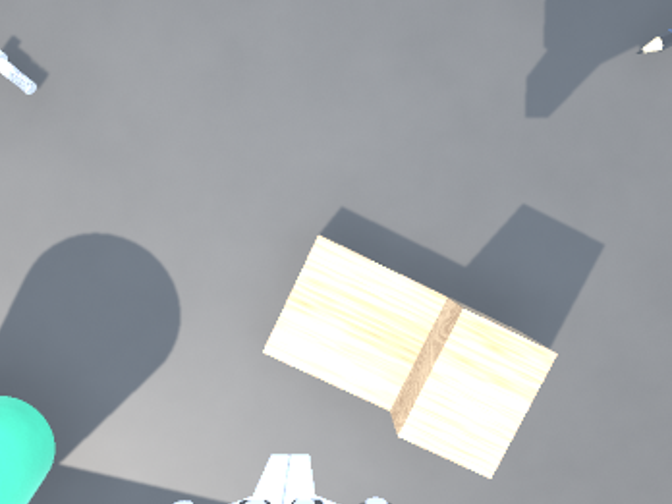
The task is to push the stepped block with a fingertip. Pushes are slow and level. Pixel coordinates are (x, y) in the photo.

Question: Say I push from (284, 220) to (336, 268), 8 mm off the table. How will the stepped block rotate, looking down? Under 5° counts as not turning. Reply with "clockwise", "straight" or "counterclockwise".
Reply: straight
